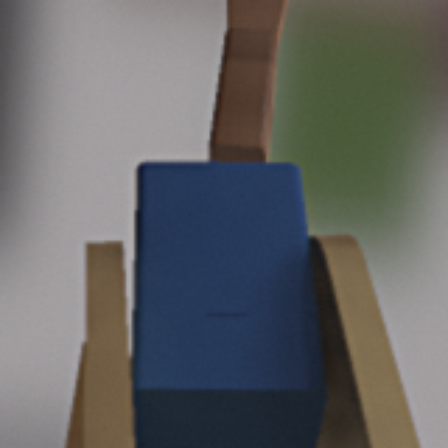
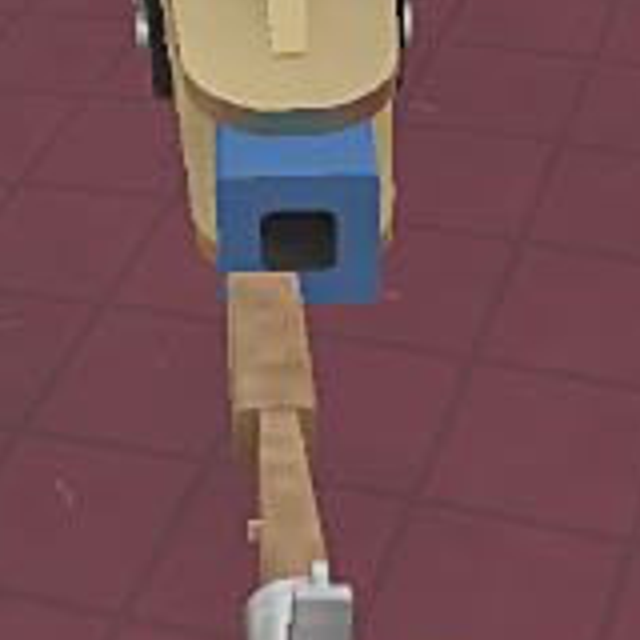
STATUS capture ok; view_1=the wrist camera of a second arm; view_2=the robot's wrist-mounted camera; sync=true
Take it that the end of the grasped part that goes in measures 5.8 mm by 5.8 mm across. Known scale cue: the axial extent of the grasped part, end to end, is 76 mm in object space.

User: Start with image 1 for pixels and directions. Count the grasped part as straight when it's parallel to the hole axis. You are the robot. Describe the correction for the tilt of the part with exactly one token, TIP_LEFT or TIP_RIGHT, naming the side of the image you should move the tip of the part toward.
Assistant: TIP_RIGHT
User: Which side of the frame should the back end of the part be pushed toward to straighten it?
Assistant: Left
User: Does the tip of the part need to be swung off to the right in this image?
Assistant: Yes.
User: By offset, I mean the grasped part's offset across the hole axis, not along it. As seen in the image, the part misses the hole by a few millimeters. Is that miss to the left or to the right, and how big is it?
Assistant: To the right, 2.3 mm
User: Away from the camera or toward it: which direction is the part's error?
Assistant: Away from the camera.
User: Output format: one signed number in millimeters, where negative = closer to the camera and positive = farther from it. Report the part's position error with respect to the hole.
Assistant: 3.7
